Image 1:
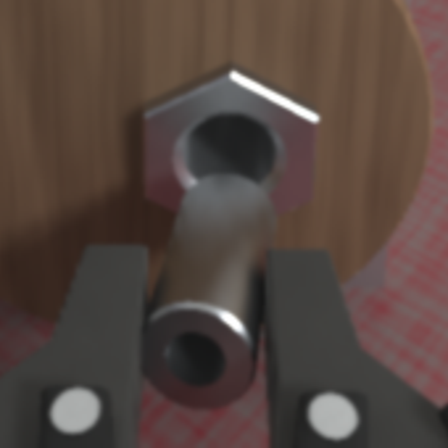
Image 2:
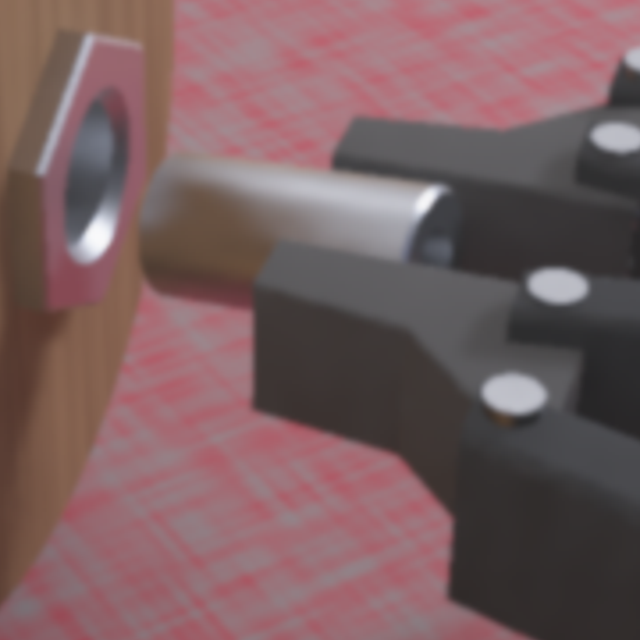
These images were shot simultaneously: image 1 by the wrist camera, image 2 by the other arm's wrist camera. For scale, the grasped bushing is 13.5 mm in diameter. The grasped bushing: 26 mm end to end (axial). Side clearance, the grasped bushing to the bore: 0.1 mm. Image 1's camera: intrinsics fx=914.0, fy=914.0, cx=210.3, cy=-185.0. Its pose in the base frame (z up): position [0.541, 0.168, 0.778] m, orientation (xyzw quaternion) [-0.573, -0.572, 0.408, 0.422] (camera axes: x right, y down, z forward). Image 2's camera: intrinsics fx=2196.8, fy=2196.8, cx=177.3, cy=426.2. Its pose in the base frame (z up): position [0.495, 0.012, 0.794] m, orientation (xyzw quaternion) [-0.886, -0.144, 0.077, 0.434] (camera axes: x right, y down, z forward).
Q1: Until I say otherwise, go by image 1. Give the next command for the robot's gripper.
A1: Tilt the grasped bushing's rear end 8° right and 8° away from the camera, pivoting on its tip. Move the grasped bushing 3.5 mm toward the camera. Then push it straight in.
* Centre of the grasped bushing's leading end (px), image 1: (228, 218)
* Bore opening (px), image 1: (229, 160)
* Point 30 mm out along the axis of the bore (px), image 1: (232, 336)
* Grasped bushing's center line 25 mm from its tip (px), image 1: (196, 353)
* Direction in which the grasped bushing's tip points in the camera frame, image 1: [0.16, -0.17, 0.97]
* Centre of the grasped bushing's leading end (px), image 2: (175, 224)
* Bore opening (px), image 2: (98, 175)
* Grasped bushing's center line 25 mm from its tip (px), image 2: (426, 263)
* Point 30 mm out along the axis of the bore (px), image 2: (414, 233)
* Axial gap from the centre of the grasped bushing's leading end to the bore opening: 7.7 mm
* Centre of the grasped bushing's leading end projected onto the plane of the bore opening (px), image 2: (98, 209)
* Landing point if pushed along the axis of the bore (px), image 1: (227, 180)
